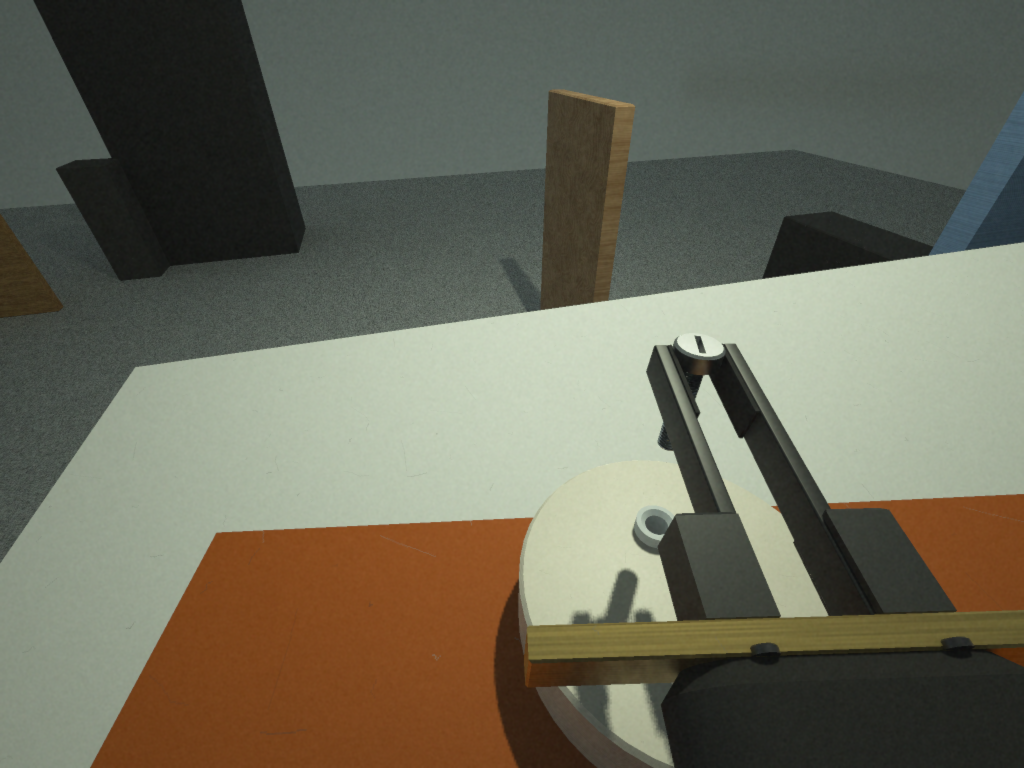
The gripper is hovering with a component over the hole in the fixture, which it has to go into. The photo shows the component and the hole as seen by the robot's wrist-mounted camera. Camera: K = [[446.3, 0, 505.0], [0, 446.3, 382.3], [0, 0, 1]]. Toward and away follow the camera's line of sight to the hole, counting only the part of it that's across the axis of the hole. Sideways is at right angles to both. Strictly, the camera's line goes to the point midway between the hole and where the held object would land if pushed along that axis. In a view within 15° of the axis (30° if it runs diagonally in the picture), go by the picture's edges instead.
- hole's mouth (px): (657, 522)
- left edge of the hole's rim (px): (646, 517)
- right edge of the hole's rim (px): (669, 526)
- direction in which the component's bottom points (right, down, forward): [-0.01, 0.80, 0.60]
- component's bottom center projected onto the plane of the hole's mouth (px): (648, 512)
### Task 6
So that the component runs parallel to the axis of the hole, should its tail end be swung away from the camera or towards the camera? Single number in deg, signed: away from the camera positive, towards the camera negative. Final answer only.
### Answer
-1
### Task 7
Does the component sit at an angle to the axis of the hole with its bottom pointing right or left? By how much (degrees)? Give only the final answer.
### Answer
left, 1°
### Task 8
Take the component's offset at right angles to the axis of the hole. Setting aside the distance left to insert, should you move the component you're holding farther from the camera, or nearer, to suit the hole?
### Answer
Nearer
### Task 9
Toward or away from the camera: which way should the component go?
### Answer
Toward the camera
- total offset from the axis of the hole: 5 mm
